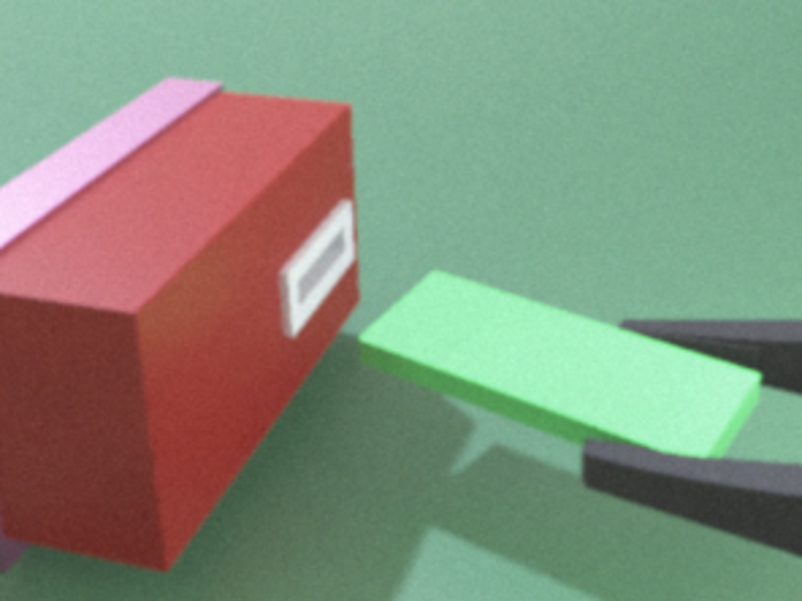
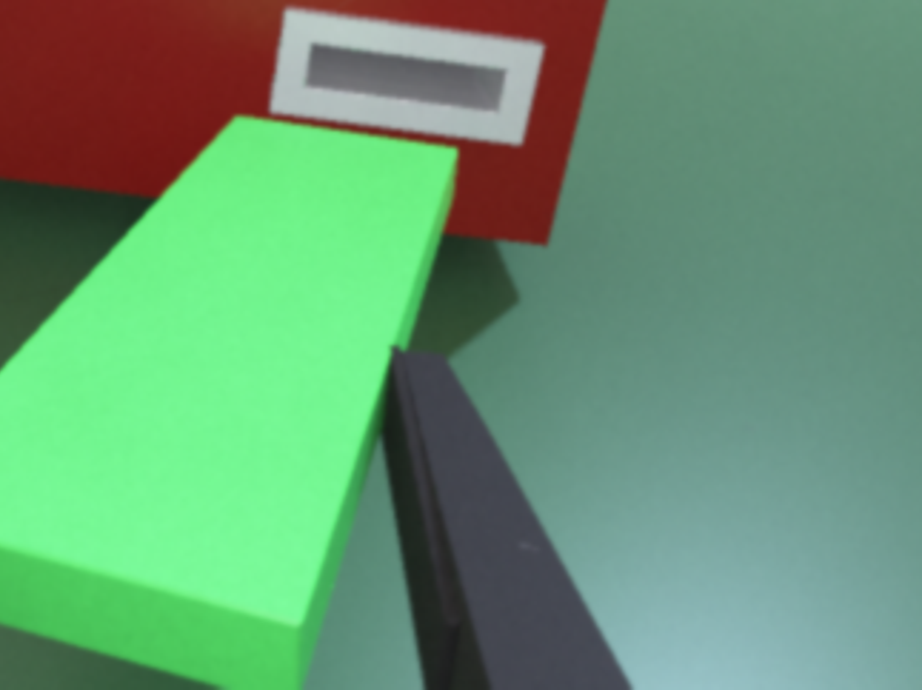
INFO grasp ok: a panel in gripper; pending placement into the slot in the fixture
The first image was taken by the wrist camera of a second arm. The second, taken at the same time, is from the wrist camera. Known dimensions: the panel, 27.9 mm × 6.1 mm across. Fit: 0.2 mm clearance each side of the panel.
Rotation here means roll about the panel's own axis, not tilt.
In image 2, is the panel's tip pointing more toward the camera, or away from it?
Away
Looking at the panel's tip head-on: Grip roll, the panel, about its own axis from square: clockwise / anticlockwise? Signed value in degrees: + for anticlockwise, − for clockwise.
-2
